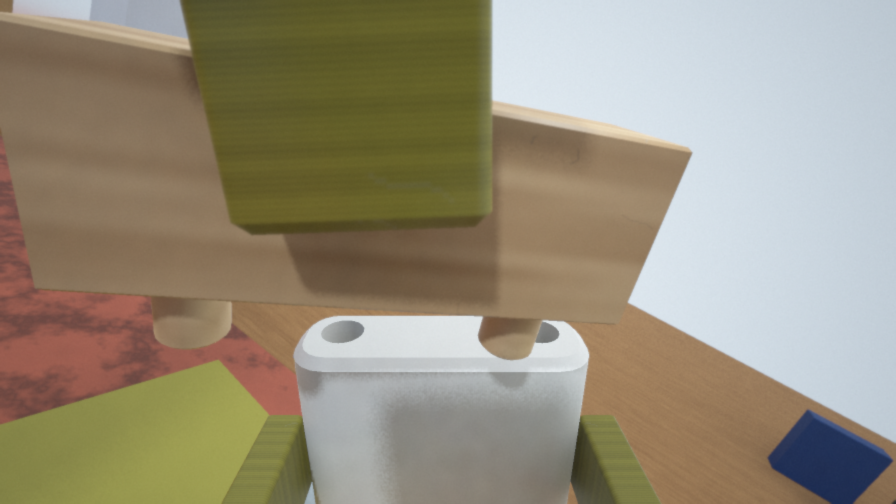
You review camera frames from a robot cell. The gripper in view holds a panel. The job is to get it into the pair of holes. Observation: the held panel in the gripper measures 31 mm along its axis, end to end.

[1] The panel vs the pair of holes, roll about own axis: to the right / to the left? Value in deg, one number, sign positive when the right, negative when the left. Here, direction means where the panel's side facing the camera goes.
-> +11

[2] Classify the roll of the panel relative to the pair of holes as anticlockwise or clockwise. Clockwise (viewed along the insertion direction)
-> Anticlockwise

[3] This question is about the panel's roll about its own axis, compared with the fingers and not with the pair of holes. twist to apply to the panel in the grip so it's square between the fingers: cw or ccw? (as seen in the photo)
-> cw

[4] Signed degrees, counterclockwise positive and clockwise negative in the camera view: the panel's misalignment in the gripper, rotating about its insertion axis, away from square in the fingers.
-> 12°

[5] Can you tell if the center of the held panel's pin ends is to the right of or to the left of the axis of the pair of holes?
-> Left

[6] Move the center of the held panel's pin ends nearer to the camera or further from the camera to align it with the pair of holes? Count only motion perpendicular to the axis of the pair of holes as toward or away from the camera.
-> Further

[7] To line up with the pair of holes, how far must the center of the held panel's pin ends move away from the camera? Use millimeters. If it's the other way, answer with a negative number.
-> +26

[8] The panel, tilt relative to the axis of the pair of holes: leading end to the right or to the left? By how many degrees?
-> Left, 11°

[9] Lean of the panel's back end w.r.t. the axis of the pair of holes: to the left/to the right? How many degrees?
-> Right, 11°

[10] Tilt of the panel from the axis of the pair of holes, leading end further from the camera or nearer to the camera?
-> Further

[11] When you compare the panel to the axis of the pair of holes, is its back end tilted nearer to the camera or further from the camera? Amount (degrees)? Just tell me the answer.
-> Nearer, 4°
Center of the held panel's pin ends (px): (363, 339)
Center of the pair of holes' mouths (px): (440, 331)
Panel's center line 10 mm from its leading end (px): (373, 270)
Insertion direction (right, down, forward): [0.00, 0.93, 0.36]
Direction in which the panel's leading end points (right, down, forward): [-0.19, 0.90, 0.39]
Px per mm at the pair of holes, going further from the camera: 2.7
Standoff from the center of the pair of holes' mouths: 15 mm
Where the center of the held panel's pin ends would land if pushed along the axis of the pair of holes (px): (370, 432)
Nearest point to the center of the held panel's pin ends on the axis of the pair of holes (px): (440, 259)
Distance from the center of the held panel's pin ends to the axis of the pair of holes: 28 mm
